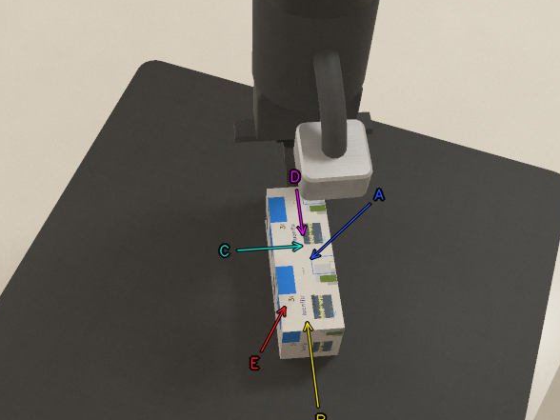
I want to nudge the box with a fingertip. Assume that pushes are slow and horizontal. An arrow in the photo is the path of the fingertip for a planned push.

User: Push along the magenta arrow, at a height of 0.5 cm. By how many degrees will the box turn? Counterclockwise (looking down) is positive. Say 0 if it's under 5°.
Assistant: 0
